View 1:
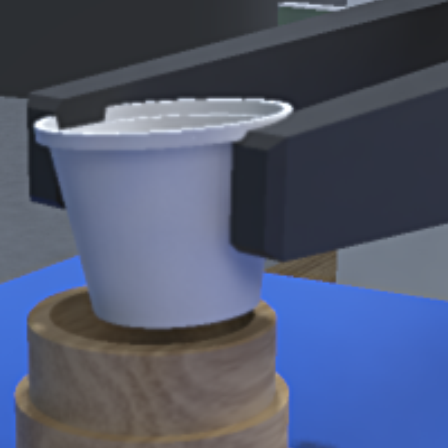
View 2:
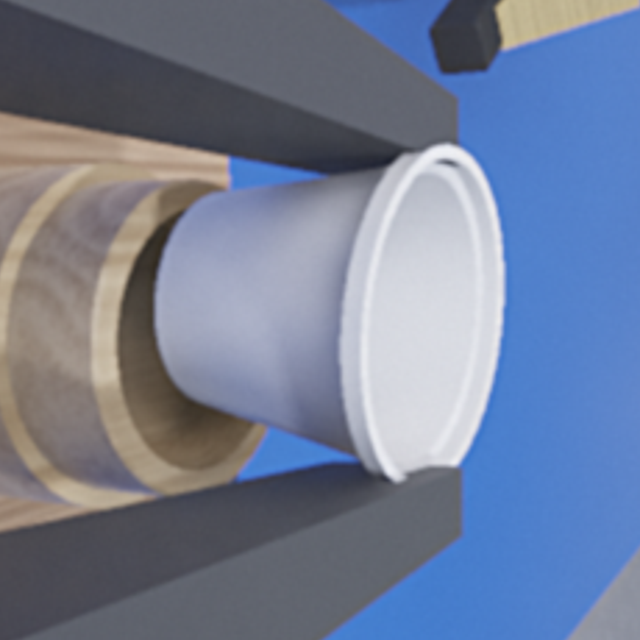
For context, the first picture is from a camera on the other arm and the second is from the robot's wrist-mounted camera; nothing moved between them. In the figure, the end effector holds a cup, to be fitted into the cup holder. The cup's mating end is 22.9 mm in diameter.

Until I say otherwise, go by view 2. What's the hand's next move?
Swing the cup's tail end 4.0° toward the top of the picture, pivoting on its leading end. Shift the cup 0.004 m toward the bottom of the picture. Then guide it straight in.
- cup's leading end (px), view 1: x=177, y=303
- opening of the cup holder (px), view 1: x=152, y=312
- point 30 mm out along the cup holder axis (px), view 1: x=152, y=98
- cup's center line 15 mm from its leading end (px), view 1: x=169, y=196
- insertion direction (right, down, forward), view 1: [-0.01, 0.97, 0.25]
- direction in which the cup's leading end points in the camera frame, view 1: [0.06, 0.97, 0.23]
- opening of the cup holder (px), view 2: x=204, y=338
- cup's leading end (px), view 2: x=221, y=298
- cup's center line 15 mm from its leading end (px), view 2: x=343, y=310
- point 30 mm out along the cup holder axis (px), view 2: x=454, y=348
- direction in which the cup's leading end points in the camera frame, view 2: [-0.91, -0.10, 0.41]
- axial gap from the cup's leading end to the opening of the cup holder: 0.002 m
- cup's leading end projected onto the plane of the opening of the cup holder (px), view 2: x=205, y=297
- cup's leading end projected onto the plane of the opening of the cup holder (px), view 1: x=177, y=318
